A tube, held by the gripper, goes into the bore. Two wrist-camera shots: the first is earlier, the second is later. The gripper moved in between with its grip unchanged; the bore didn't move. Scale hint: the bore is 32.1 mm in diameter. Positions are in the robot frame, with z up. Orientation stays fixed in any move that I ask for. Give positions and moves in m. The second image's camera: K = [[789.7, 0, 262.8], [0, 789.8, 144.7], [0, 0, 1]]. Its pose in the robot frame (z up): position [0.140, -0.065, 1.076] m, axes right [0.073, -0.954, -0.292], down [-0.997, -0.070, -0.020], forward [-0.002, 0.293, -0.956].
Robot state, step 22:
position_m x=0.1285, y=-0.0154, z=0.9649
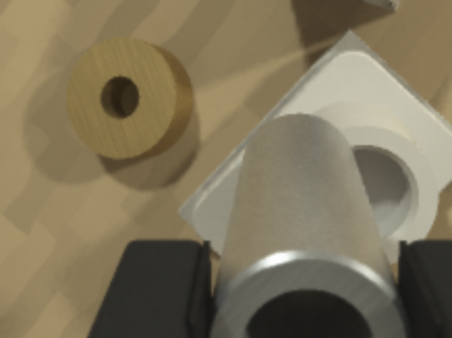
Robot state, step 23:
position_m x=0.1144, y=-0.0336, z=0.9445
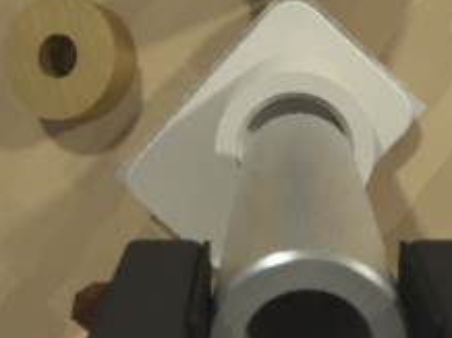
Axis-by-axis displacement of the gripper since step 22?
x=-0.0141, y=-0.0182, z=-0.0204

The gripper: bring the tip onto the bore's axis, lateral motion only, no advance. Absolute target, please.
x=0.1149, y=-0.0328, z=0.9449

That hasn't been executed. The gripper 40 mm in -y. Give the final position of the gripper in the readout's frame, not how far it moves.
x=0.1144, y=-0.0736, z=0.9445
